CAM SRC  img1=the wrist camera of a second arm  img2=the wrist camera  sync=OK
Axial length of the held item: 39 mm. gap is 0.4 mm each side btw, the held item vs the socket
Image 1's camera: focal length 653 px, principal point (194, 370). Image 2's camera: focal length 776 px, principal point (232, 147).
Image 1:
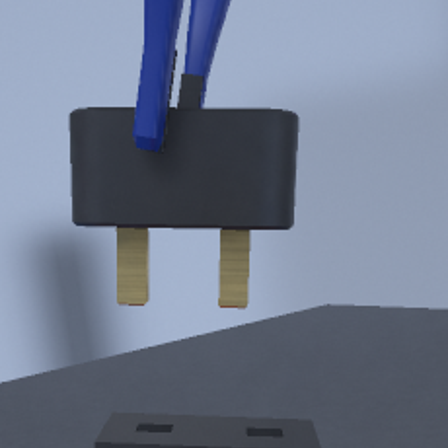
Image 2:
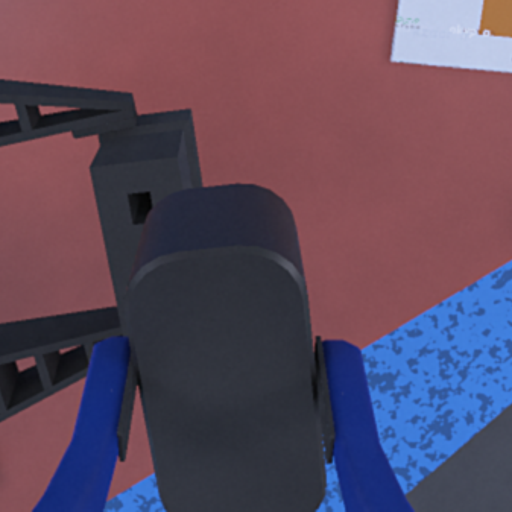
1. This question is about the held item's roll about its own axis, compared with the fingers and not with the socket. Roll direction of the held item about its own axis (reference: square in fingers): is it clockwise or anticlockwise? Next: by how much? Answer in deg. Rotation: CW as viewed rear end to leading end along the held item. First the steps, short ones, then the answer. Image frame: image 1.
Across its leading end, its midline runs from (119, 304) to (247, 307)
Square in the fingers, that would run from (121, 302) to (247, 308)
So it's rolled about 8° anticlockwise
Final answer: anticlockwise, 8°

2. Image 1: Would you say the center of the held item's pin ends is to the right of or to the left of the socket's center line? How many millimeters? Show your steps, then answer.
Leading end at (182, 305), socket at (209, 430)
Gap along the axis ≈ 22.1 mm
Pushed straight in, it lands at (181, 402)
Its miss has a component of 28.2 px to the left
Scale that way ≈ 4.68 px/mm
Offset = 28.2 / 4.68 = 6.0 mm
Final answer: left, 6.0 mm

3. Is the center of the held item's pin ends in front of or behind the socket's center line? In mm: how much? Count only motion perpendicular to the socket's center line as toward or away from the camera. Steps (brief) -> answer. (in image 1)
Image 1: leading end at (182, 305), socket at (209, 430)
Image 2: leading end at (231, 265), socket at (149, 255)
Let g be the gap along the axis, d the offset away from image 1's camera, and s the offset to the right in image 1
s ≈ -6.0 mm
In image 1 it looks 27.0 mm out along the axis: 0.94 g + 0.33 d + 0.01 s = 27.0
In image 2 it looks 14.8 mm across the axis (right is positive): 0.92 d + 0.4 s = 14.8
Solving: g = 22.2 mm, d = 18.7 mm
Final answer: behind, 18.7 mm

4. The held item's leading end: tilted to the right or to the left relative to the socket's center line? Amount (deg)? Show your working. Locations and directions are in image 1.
Leading end at (182, 305)
30 mm back along its center line: (184, 162)
If it were straight, that would be at (184, 162)
The difference has a component of 0.3 px to the left
At about 4.81 px/mm, that's 0.3 / 4.81 = 0.1 mm
Its rear end leans asin(0.1 / 30) = 0° that way
Final answer: 0°

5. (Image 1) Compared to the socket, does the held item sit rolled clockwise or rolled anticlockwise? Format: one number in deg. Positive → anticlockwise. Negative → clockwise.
0

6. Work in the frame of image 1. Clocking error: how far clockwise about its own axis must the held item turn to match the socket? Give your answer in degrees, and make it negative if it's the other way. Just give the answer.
0

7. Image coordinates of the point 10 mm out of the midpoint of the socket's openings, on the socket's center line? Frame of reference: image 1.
(210, 381)

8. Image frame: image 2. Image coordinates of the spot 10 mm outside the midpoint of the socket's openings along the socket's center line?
(144, 278)

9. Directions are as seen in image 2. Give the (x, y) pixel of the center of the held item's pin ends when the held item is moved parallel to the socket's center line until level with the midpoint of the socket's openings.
(232, 215)
